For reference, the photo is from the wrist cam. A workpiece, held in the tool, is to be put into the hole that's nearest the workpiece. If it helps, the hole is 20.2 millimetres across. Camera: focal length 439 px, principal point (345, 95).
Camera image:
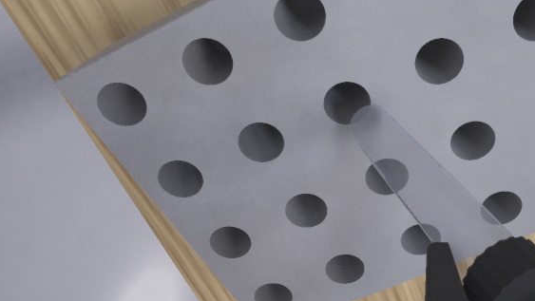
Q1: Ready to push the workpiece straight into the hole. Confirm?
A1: No. Swing the workpiece's back end 19 deg left and 3 deg towards the camera, pivoting on its tip. Move the workpiece 7.8 mm left and 6.7 mm towards the camera. Then slide it straight in.
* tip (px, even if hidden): (368, 123)
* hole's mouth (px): (347, 103)
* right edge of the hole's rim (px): (370, 100)
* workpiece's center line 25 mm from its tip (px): (395, 153)
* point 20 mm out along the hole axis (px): (349, 126)
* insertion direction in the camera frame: [-0.03, -0.41, 0.91]
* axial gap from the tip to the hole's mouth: 7.3 mm
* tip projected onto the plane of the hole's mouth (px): (367, 115)
